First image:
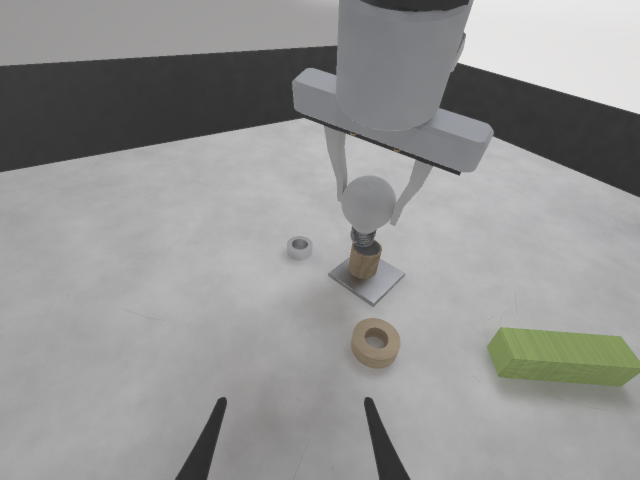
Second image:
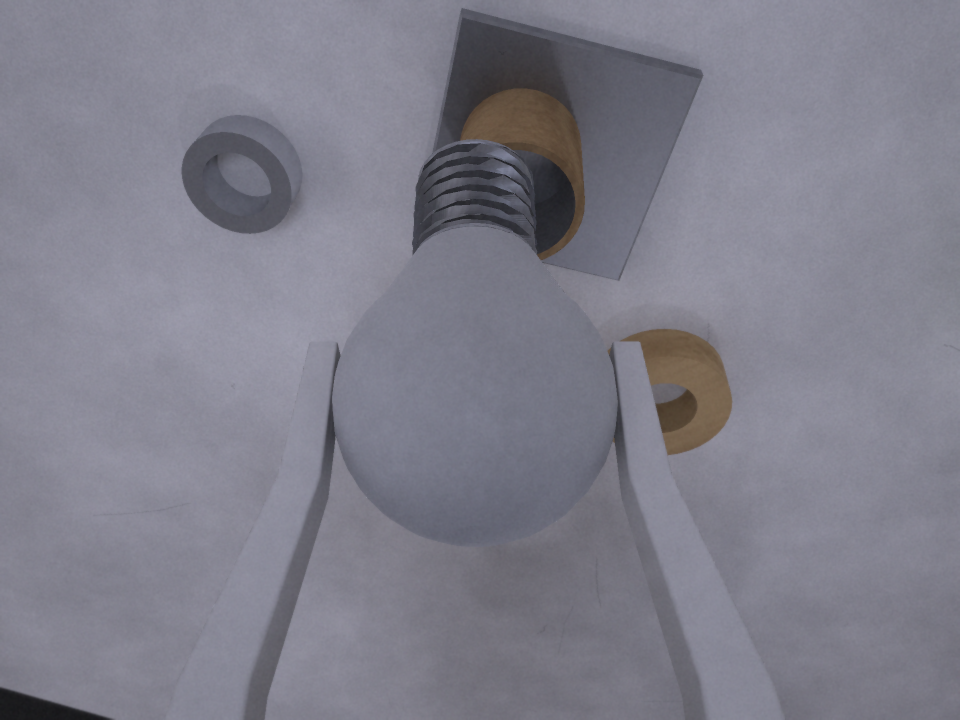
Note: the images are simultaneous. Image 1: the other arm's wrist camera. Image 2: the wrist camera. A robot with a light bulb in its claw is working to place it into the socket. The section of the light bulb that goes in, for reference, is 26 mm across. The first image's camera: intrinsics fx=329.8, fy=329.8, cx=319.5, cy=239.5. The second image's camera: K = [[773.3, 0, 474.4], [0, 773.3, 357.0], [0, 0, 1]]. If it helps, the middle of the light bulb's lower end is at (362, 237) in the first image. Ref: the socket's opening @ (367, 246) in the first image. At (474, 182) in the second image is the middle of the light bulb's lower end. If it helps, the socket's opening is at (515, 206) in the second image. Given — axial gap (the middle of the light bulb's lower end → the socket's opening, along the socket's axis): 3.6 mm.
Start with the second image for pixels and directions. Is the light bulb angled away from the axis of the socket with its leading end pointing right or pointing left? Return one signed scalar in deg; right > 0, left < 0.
-6

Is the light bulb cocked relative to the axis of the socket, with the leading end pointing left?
Yes

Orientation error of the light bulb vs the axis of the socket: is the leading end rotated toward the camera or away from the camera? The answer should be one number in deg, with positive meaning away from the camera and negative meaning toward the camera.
-16

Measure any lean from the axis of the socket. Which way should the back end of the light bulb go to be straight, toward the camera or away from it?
Toward the camera, by 16°.

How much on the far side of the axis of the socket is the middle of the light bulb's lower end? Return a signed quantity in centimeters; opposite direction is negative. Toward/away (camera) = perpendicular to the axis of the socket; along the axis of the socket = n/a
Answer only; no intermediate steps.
-0.6

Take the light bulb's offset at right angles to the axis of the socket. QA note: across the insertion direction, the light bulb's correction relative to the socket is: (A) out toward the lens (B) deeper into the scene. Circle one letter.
B

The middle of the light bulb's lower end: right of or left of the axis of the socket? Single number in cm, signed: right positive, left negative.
-1.0

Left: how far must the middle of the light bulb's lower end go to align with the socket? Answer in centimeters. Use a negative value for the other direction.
-1.0
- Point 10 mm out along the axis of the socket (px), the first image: (368, 239)
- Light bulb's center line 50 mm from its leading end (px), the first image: (367, 207)
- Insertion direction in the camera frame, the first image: [-0.06, 0.76, 0.64]
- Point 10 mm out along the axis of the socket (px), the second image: (513, 228)
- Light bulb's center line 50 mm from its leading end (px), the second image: (474, 372)
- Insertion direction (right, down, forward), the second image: [0.08, -0.62, 0.78]
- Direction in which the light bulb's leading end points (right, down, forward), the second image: [0.00, -0.82, 0.57]
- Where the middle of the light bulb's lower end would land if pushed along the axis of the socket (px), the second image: (476, 175)
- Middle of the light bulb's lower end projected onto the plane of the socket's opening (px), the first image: (361, 240)

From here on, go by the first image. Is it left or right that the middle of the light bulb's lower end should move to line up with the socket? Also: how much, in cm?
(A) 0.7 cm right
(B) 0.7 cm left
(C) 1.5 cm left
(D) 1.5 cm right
A

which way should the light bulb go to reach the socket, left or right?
right
